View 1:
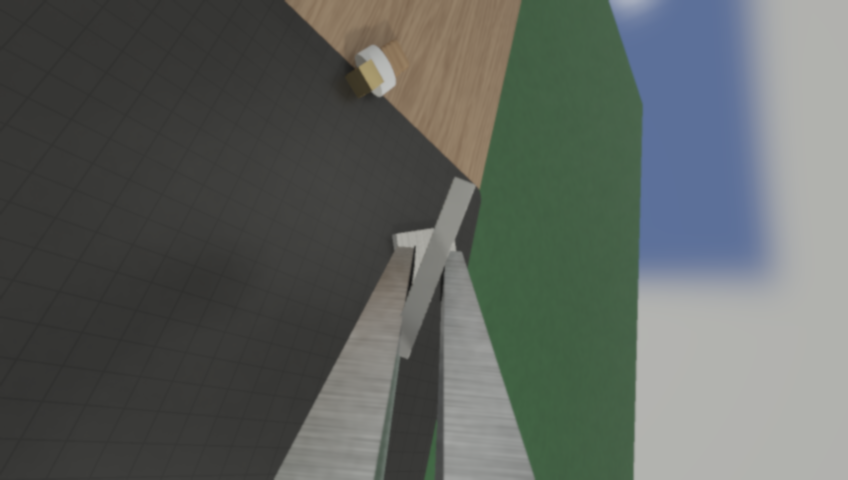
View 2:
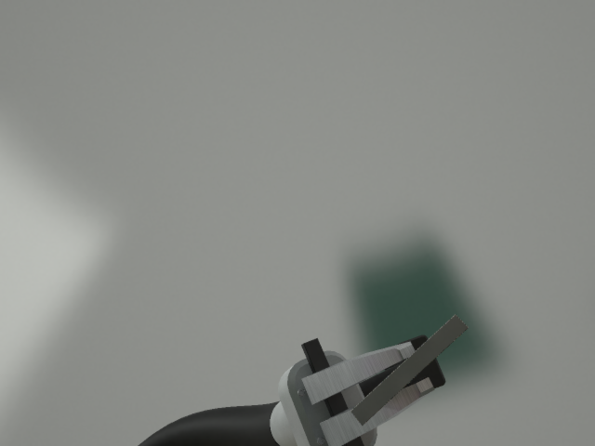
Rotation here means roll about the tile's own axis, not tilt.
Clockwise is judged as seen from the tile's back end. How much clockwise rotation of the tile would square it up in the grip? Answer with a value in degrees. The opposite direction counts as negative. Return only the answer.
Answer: -16
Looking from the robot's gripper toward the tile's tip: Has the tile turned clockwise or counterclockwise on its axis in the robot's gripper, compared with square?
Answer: Clockwise
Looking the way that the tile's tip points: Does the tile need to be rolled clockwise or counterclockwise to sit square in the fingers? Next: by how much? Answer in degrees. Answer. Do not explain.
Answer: 16 deg counterclockwise
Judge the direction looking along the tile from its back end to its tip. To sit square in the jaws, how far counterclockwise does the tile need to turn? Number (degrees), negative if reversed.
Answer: 16
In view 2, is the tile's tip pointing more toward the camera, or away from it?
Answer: Toward
